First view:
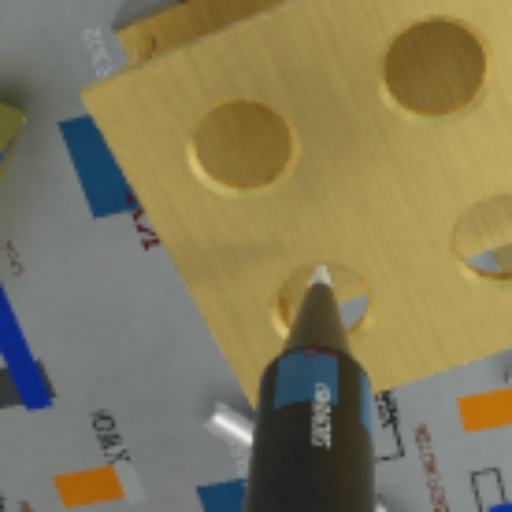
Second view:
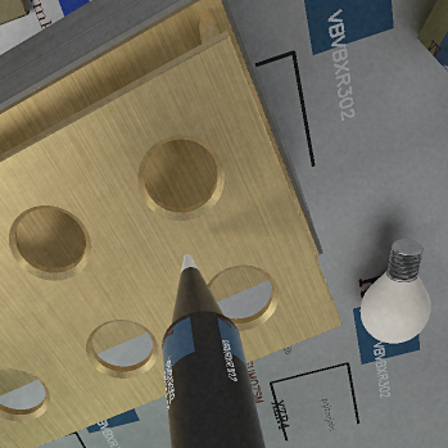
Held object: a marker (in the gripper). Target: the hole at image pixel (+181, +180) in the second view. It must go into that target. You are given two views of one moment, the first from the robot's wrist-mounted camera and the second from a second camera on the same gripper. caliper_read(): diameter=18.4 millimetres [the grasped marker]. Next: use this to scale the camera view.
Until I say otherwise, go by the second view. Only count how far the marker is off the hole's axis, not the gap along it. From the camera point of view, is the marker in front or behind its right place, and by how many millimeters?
Behind, 16.4 mm

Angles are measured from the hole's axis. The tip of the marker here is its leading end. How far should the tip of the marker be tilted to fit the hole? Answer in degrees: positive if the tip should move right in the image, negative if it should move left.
+2°
